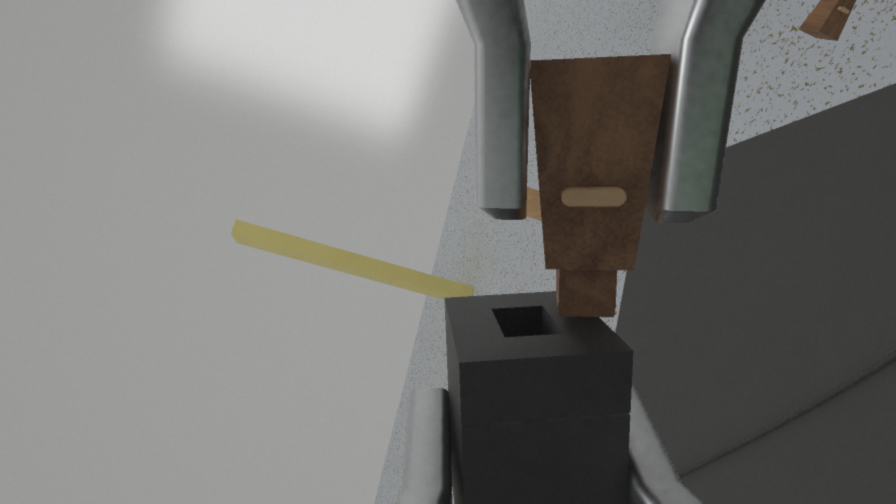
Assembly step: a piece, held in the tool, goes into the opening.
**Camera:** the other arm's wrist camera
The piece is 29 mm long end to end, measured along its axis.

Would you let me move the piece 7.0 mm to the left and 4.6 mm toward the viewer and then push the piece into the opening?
Not yet. Twist the piece 13° anticlockwise, as seen from its rear end. Then make that move, and push it straight in.

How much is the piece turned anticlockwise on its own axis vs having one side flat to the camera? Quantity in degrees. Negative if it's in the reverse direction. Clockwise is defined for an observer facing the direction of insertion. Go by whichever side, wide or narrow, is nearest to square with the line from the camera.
5

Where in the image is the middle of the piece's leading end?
x=583, y=304

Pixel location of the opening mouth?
x=525, y=320

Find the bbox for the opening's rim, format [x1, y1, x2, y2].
[491, 305, 563, 337]

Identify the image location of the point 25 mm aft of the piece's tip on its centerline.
x=589, y=98

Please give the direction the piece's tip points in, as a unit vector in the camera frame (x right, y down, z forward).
[0.03, 0.97, 0.22]

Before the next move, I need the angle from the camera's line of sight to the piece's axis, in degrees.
72°

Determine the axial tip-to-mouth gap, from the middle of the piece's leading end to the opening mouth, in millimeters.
0.6 mm

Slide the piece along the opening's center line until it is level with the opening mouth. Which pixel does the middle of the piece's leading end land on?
x=583, y=309

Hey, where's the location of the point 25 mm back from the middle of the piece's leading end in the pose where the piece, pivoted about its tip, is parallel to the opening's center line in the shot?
x=587, y=98

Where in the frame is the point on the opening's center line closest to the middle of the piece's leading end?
x=524, y=315

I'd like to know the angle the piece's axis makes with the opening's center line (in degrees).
1°
